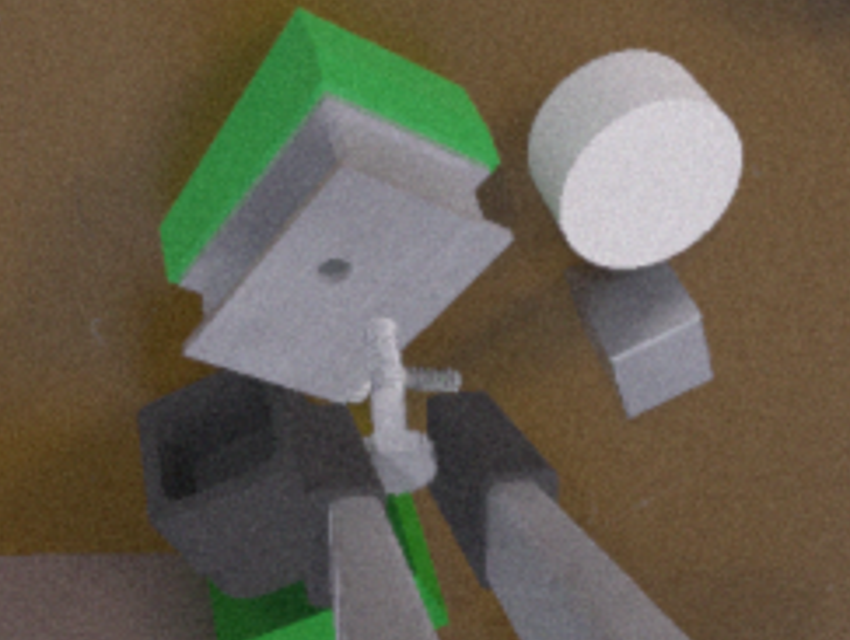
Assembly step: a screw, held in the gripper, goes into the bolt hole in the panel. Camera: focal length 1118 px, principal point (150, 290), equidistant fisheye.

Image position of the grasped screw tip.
(380, 327)
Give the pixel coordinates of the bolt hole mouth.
(333, 271)
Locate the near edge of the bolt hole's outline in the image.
(331, 259)
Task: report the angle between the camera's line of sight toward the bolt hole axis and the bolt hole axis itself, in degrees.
48°
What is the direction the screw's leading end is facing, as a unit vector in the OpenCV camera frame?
[0.04, -0.76, 0.65]
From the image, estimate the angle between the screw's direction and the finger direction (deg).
38°
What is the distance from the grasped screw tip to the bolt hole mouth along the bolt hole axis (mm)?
11.2 mm
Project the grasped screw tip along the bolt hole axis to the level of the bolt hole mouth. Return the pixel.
(369, 274)
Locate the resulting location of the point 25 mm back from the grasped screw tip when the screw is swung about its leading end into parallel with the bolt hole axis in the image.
(406, 462)
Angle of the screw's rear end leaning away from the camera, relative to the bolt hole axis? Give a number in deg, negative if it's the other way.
1
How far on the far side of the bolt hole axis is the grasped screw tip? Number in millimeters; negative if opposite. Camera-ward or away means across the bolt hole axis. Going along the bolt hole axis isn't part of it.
2.3
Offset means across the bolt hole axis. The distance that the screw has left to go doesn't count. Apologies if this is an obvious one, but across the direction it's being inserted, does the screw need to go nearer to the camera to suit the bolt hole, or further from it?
nearer
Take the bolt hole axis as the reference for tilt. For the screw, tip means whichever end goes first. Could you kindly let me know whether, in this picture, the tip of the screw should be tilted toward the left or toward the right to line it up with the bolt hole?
The tip should be tilted toward the left.
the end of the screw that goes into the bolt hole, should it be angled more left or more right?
left
